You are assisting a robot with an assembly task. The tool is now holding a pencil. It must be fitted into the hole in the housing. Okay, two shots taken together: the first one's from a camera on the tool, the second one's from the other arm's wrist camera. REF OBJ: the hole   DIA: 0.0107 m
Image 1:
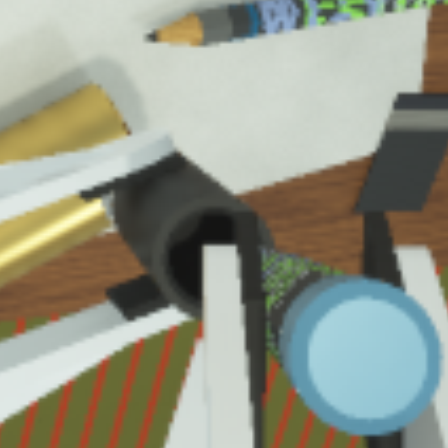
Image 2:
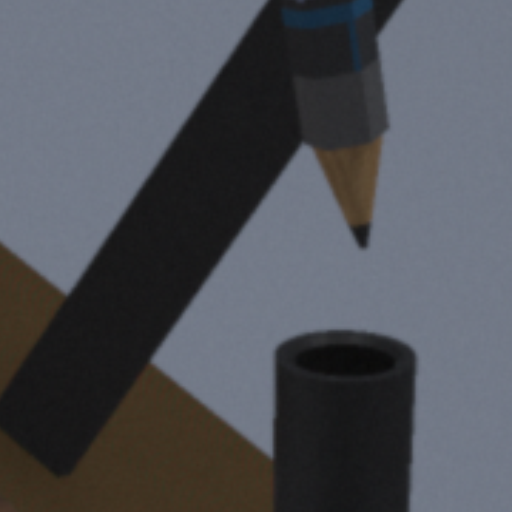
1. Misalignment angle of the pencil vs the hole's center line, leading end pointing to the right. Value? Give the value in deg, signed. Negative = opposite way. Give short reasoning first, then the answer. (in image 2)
Leading end at x=363, y=247
20 mm back along its center line: x=335, y=63
If it were straight, that would be at x=369, y=56
The difference has a component of 33.6 px to the left
At about 10.17 px/mm, that's 33.6 / 10.17 = 3.3 mm
Its tail end leans asin(3.3 / 20) = 9° that way, so its leading end points to the right
So: 9

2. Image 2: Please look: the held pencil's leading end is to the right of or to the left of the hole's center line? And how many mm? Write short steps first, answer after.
Leading end at x=363, y=247, hole at x=344, y=354
Gap along the axis ≈ 10.8 mm
Pushed straight in, it lands at x=360, y=343
Its miss has a component of 15.2 px to the right
Scale that way ≈ 9.44 px/mm
Offset = 15.2 / 9.44 = 1.6 mm
So: right, 1.6 mm

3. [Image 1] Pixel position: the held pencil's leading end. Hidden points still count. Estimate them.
x=262, y=280

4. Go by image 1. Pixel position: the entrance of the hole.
x=214, y=258

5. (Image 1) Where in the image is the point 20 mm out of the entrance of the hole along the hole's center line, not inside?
x=244, y=289

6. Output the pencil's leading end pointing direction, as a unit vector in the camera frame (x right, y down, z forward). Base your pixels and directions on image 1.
[0.06, 0.16, 0.98]

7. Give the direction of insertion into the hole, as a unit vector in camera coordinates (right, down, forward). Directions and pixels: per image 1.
[-0.07, 0.02, 1.00]

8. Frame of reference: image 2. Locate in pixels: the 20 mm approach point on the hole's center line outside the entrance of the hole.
x=349, y=170

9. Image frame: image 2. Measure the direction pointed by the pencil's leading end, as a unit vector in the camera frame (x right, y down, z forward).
[0.22, 0.89, 0.40]

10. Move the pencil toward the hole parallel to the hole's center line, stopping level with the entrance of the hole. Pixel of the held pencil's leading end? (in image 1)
x=245, y=264

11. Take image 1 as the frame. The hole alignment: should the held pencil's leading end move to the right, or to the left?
left
